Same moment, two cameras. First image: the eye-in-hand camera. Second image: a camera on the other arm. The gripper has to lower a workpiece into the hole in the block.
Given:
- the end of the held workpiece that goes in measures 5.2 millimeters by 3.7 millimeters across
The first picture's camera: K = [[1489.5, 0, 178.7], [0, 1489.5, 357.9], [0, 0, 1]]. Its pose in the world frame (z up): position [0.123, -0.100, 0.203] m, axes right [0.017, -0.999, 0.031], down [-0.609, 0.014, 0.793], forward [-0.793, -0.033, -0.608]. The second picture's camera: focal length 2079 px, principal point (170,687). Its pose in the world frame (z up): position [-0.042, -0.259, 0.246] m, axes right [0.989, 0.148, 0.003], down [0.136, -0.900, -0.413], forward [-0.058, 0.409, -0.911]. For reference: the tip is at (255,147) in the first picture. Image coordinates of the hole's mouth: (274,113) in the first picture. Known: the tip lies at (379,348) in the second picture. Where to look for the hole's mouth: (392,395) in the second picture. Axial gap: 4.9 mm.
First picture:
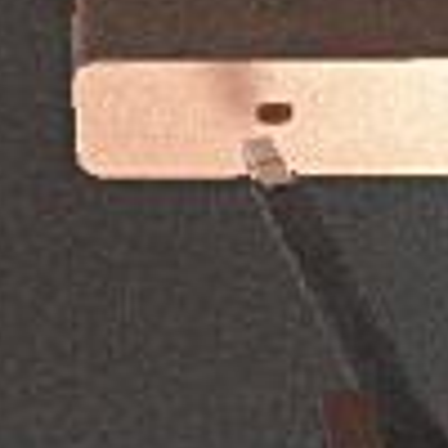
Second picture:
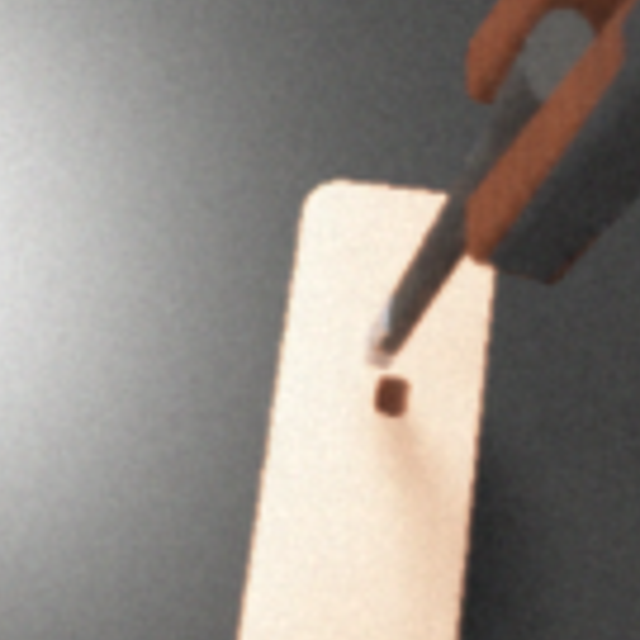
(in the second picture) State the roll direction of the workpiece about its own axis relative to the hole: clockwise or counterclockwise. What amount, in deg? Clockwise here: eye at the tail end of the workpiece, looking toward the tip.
Unclear from this view: probably between 8.0 degrees clockwise and 23.0 degrees counterclockwise. A closer look or another angle would help.

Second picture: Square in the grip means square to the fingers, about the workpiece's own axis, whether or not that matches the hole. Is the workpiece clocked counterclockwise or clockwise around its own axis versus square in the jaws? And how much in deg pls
Unclear from this view: somewhere between 13.0 degrees clockwise and 18.0 degrees counterclockwise. A closer look or another angle would help.

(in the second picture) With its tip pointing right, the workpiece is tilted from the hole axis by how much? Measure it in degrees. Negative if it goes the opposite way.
-8.3

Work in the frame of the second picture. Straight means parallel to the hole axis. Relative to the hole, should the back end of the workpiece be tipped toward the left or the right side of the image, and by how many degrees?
Toward the left side, 8.3 degrees

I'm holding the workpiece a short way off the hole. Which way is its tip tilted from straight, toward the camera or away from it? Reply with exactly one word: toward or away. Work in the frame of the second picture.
away

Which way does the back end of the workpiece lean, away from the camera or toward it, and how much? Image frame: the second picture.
Toward the camera, 14.0 degrees.

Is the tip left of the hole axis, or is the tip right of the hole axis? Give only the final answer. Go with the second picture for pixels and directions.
Left

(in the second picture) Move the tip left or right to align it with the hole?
Right

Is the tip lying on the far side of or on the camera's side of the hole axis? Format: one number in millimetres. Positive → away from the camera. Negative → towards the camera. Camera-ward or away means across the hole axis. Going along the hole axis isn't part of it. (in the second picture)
+3.0
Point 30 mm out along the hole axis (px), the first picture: (289,261)
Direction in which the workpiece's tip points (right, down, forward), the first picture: [-0.28, -0.68, 0.68]
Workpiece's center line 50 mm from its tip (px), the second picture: (485,179)
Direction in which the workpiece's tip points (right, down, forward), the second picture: [-0.10, 0.16, 0.98]
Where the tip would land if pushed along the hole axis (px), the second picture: (376,371)
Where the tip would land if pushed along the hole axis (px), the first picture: (253,124)

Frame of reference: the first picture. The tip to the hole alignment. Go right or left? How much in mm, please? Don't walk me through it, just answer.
Right, 3.4 mm

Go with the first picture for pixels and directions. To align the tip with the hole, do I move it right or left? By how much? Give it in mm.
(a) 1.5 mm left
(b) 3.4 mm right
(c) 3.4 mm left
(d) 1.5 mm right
b
